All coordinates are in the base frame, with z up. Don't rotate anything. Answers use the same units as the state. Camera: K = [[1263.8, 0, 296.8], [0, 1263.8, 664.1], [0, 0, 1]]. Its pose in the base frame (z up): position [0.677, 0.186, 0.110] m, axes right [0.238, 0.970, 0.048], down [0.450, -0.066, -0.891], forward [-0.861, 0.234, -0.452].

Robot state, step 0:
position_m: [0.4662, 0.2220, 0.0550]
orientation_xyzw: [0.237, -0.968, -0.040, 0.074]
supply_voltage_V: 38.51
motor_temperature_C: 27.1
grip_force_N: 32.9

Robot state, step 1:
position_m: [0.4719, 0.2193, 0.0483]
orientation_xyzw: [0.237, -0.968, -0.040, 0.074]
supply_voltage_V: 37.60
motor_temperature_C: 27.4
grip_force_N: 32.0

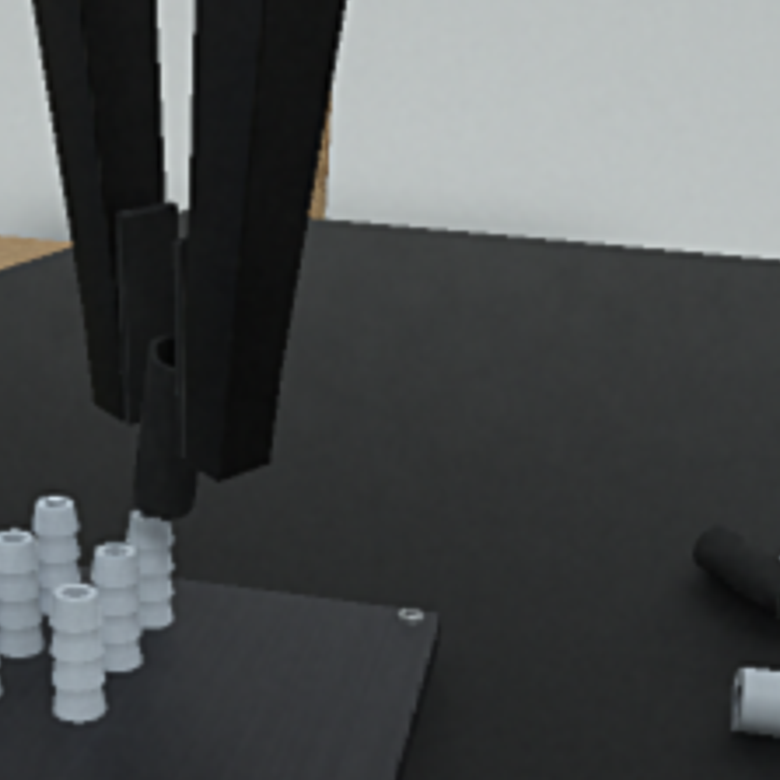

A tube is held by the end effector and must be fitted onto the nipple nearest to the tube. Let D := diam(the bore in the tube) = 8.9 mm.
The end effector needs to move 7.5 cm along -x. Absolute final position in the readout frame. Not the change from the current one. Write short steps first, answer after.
Now at [0.4719, 0.2193, 0.0483]
Move by [-0.0750, 0.0000, 0.0000]
x: 0.4719 - 0.0750 = 0.3969
y: 0.2193 + 0.0000 = 0.2193
z: 0.0483 + 0.0000 = 0.0483
Final answer: [0.3969, 0.2193, 0.0483]
